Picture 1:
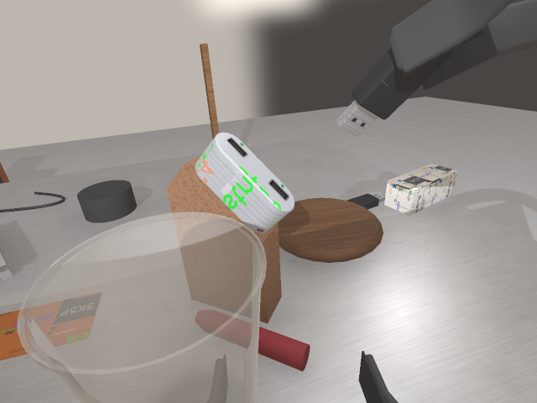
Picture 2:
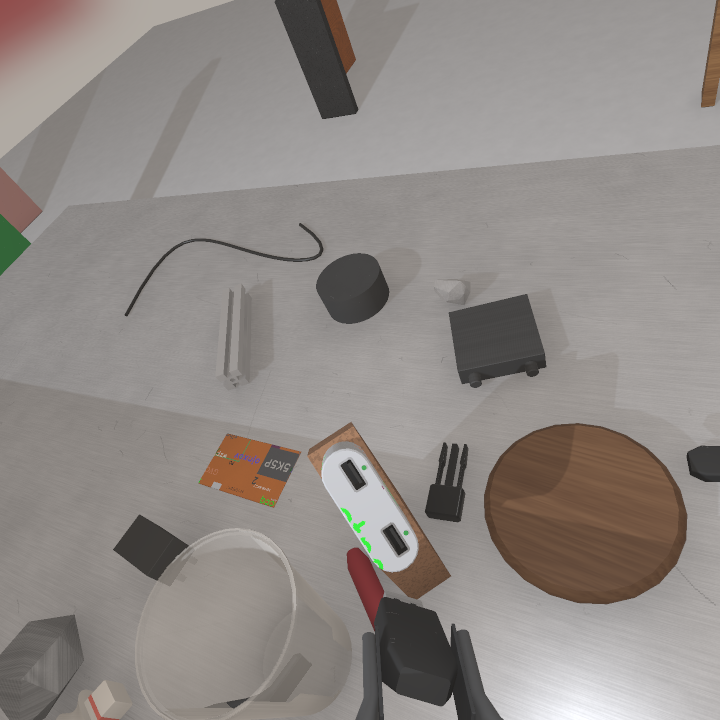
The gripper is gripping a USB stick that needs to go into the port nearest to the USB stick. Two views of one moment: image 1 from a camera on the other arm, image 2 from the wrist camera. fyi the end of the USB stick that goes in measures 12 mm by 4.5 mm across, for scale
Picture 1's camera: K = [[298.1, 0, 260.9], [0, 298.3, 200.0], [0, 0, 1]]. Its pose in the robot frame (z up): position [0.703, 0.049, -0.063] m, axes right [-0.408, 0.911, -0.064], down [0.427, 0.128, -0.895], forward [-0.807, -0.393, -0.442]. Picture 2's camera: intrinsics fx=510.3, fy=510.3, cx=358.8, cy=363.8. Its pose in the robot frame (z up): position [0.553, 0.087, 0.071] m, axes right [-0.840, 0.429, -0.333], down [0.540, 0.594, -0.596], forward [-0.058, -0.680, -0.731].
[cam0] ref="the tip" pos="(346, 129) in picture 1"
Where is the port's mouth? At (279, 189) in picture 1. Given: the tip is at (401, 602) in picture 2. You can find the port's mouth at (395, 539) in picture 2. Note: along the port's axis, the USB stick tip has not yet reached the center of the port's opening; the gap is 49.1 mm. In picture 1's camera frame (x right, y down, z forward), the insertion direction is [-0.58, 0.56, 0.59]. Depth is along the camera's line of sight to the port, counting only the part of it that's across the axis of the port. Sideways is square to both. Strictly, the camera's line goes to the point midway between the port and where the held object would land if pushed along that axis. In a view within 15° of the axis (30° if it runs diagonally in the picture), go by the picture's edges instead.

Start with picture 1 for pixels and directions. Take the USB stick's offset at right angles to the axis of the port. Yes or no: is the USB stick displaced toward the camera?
Yes

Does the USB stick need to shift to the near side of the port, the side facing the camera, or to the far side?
far

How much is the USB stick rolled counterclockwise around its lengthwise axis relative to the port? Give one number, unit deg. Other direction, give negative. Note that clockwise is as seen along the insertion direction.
41

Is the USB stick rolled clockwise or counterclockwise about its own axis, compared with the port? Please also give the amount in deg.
41 degrees counterclockwise

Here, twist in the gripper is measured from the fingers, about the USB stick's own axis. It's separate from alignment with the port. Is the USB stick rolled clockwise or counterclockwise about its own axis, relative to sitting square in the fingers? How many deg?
18 degrees clockwise
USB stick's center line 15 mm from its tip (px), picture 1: (373, 101)
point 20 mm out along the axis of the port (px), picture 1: (303, 166)
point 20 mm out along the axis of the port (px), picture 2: (402, 557)
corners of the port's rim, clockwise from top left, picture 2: (382, 530), (392, 524), (408, 549), (398, 555)
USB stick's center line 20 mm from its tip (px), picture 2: (408, 631)
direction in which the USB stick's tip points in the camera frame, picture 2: [-0.02, 0.07, 1.00]
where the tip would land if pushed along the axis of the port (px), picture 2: (384, 548)
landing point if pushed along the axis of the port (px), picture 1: (275, 194)
